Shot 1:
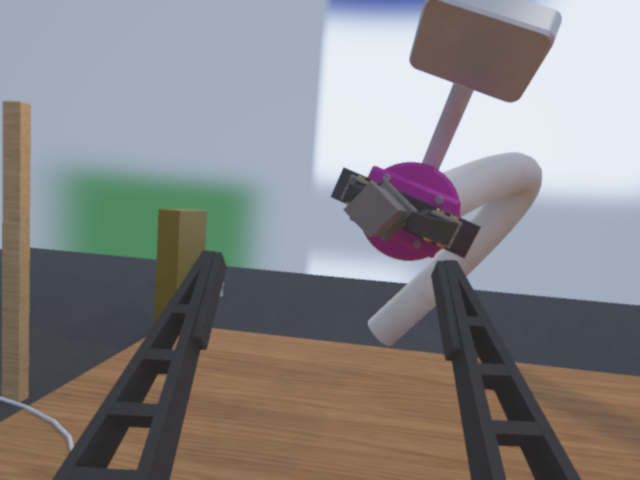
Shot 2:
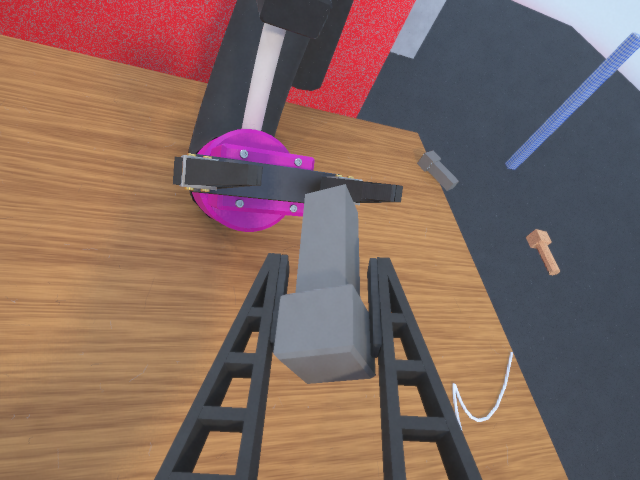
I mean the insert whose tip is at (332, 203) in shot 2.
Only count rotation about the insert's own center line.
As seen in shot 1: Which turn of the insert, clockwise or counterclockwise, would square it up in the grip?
counterclockwise
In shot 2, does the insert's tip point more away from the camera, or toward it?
away
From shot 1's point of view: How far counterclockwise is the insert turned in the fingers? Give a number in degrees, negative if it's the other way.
-21
